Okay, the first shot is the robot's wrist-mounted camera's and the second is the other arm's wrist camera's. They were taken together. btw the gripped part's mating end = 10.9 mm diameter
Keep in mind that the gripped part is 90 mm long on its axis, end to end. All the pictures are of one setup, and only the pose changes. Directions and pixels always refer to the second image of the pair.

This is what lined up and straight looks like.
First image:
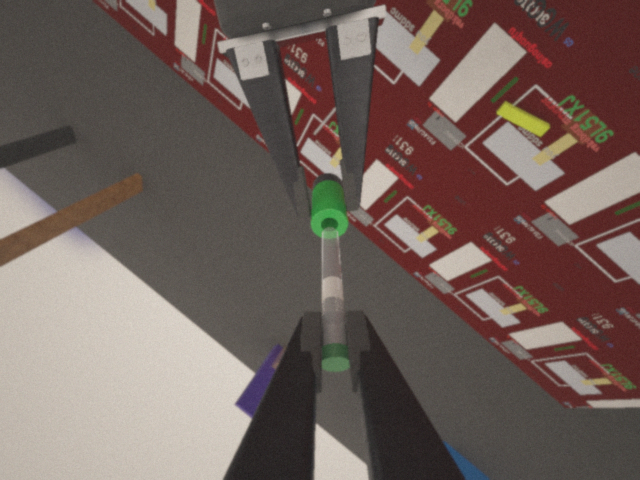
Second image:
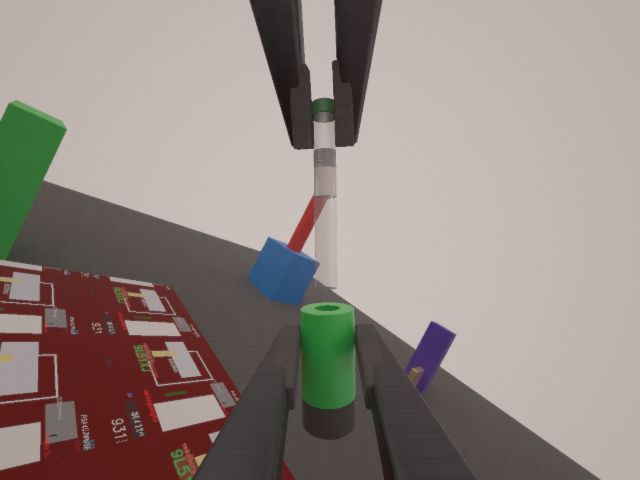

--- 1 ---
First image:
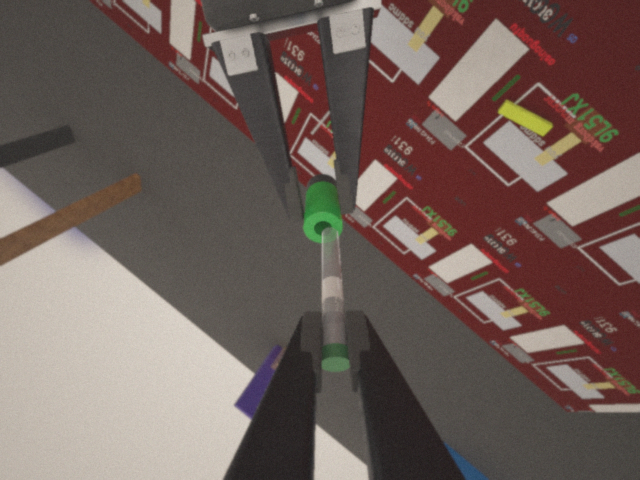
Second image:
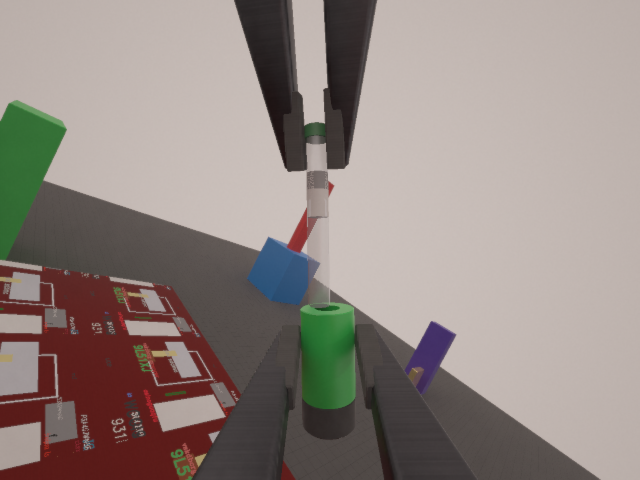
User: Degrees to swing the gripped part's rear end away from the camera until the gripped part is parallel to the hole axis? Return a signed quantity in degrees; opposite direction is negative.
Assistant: 0

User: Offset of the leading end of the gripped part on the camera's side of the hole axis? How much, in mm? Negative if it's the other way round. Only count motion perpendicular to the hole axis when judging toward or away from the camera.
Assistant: -4.6
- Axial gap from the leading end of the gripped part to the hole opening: 0.2 mm

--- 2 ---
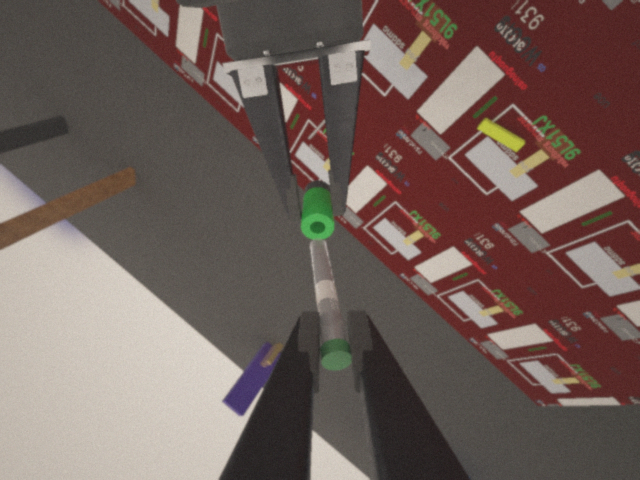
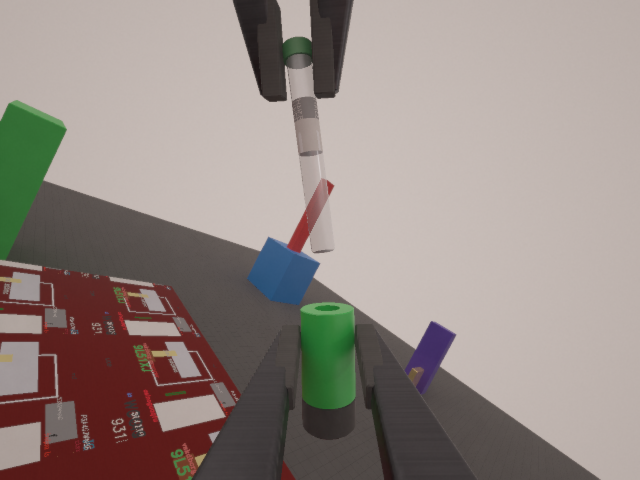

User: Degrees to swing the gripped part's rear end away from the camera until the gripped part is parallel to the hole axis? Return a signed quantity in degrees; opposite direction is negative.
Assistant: 7

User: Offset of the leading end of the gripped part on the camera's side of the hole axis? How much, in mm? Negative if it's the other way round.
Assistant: 6.7
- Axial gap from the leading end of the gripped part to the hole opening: 27.7 mm
